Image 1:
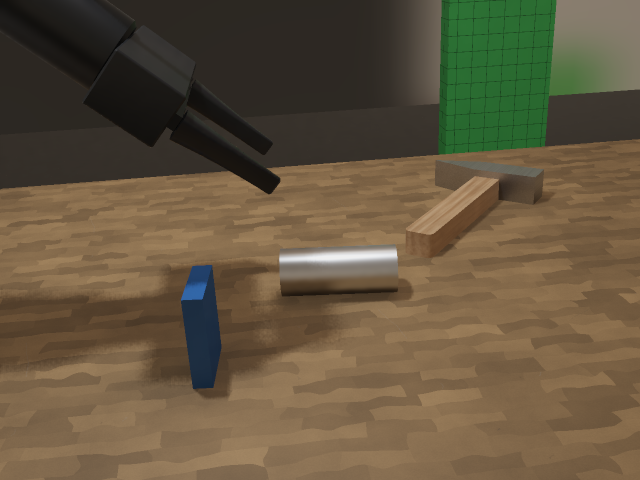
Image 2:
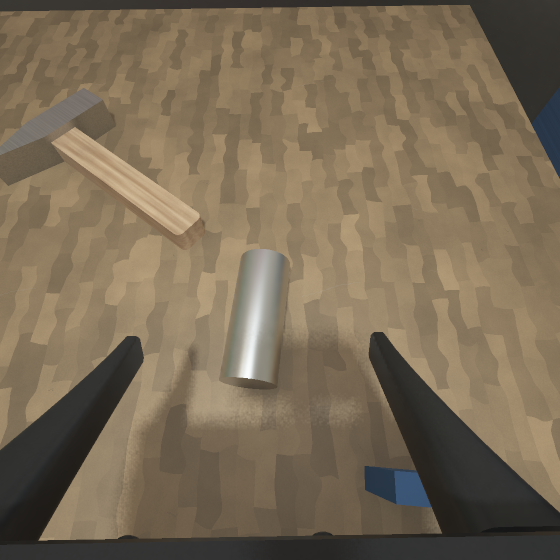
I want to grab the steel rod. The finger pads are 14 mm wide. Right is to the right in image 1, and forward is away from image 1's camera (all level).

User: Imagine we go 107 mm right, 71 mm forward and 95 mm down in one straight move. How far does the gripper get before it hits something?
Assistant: About 121 mm
